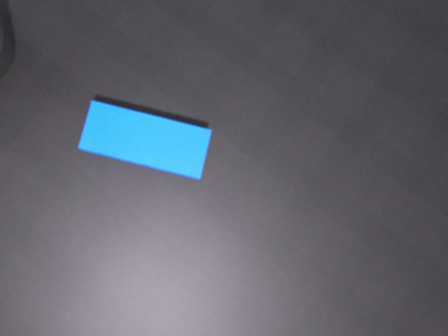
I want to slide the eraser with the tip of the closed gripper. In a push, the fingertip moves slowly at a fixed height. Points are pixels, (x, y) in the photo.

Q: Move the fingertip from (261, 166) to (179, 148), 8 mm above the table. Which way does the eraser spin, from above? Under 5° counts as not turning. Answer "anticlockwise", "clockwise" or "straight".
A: straight

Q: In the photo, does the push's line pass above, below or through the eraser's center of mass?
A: Through it

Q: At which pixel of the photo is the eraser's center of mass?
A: (145, 140)

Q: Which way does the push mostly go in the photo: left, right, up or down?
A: left
